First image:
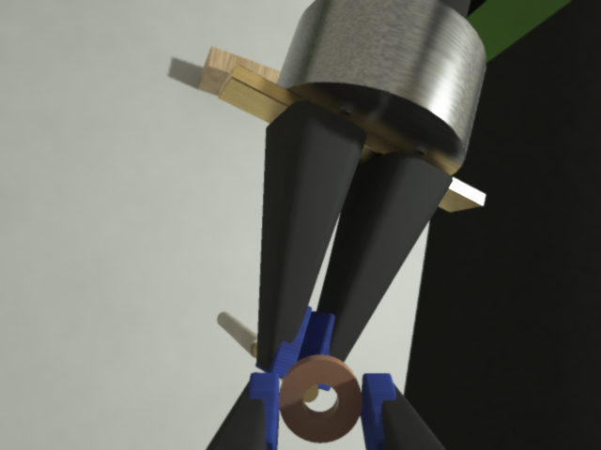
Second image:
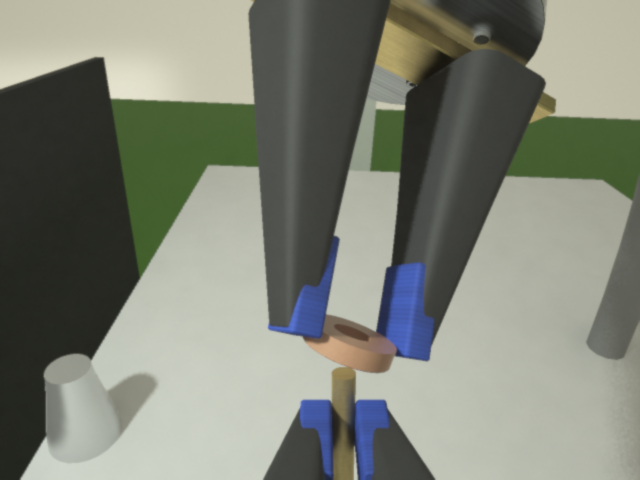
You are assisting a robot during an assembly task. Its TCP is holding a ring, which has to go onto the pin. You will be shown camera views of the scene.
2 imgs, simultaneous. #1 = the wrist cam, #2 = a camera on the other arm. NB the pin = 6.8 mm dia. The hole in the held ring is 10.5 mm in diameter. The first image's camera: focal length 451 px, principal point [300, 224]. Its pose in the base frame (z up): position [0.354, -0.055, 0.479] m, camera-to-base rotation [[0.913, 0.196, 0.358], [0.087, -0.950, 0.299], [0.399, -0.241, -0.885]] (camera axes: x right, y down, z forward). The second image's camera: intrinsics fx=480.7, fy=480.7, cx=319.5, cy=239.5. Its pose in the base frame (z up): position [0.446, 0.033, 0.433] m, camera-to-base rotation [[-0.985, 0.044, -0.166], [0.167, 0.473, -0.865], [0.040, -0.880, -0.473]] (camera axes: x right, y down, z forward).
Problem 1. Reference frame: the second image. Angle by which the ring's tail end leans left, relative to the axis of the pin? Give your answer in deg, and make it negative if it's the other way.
-19

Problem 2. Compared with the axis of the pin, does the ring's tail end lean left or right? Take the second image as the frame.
Right

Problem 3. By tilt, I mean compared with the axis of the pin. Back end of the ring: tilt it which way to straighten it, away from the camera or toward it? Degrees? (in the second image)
Toward the camera, 10°

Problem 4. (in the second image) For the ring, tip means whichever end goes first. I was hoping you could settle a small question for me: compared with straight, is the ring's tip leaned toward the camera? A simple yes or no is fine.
Yes

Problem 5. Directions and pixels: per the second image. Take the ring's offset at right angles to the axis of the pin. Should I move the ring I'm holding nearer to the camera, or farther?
I should move it farther.

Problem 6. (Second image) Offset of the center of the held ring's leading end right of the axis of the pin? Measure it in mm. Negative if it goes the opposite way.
0.4
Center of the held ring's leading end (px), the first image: [319, 394]
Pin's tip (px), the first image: [309, 392]
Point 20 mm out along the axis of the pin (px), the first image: [336, 415]
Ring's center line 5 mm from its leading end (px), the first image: [320, 401]
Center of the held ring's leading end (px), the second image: [345, 351]
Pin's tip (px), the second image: [343, 373]
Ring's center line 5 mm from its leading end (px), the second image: [352, 333]
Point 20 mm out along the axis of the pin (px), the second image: [344, 305]
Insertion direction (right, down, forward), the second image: [0.00, 0.97, 0.26]
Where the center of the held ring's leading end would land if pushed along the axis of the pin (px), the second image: [345, 376]
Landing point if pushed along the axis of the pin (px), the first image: [310, 386]

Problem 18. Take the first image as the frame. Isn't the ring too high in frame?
Yes

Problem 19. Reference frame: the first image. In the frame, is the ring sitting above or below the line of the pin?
Above
